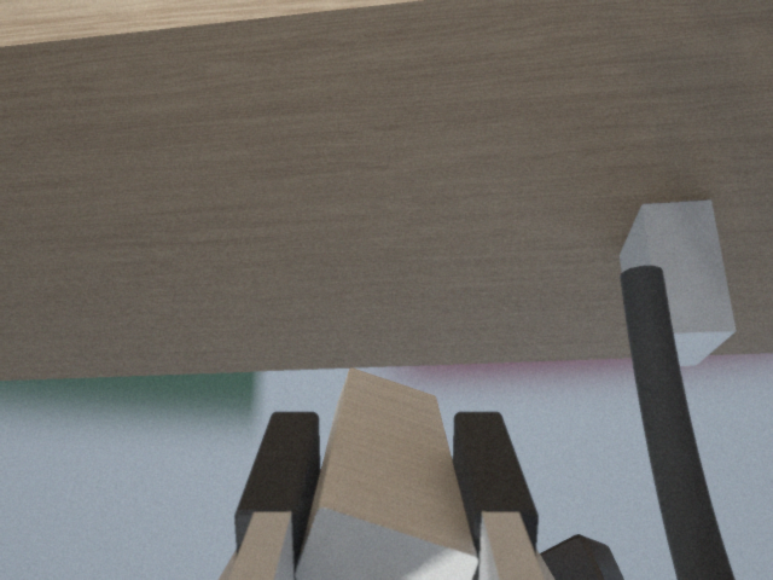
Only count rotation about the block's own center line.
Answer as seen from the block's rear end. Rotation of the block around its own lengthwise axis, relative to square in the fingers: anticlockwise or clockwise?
clockwise
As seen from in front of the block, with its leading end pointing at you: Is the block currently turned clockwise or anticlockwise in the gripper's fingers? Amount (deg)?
anticlockwise, 19 deg
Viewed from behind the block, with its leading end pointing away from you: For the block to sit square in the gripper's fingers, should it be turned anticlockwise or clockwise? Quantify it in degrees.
anticlockwise, 19 deg
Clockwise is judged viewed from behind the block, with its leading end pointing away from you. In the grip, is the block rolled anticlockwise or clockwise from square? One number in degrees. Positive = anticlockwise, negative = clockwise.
-19
